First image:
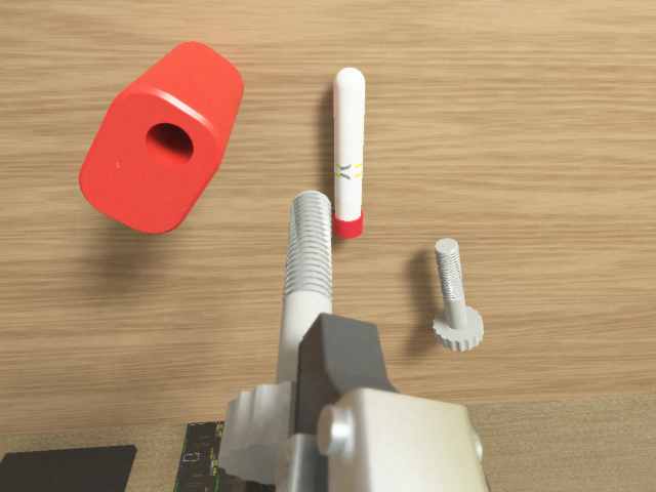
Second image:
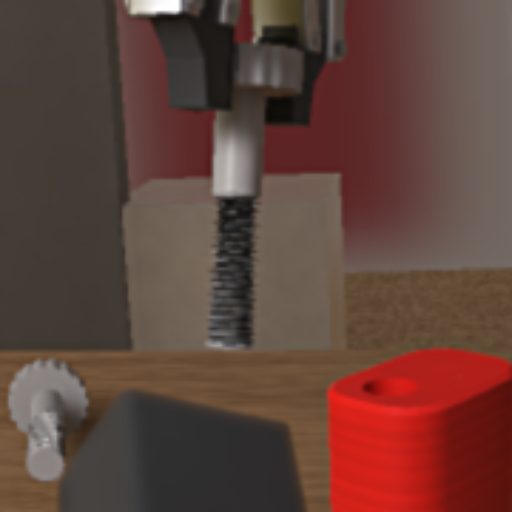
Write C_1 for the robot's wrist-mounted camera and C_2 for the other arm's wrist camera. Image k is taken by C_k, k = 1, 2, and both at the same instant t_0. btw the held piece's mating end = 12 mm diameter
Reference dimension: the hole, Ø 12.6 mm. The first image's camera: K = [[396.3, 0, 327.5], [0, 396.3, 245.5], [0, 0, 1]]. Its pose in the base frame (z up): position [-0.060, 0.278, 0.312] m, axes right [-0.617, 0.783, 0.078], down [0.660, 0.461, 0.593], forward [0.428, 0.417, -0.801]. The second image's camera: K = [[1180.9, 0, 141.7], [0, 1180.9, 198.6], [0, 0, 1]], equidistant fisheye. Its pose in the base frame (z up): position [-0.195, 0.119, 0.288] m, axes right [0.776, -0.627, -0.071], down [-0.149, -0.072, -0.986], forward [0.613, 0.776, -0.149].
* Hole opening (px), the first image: (169, 145)
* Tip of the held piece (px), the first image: (311, 205)
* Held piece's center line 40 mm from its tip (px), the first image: (306, 321)
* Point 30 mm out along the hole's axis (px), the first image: (135, 200)
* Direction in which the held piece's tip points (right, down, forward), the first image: [0.00, -0.73, 0.68]
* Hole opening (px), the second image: (390, 386)
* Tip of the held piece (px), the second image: (230, 346)
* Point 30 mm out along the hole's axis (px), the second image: (386, 252)
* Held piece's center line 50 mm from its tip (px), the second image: (239, 135)
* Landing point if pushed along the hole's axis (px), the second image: (231, 365)
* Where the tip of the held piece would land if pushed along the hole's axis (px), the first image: (310, 197)

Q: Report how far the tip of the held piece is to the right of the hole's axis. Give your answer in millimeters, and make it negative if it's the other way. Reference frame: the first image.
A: 42

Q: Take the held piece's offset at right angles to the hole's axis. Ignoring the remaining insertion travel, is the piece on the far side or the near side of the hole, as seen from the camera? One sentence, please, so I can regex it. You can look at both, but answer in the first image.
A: It is on the far side.

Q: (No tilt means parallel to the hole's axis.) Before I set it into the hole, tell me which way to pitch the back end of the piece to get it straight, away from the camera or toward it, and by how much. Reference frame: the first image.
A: Toward the camera by 11°

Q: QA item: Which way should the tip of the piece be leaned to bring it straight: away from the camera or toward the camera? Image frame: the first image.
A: The tip should be leaned 11° away from the camera.
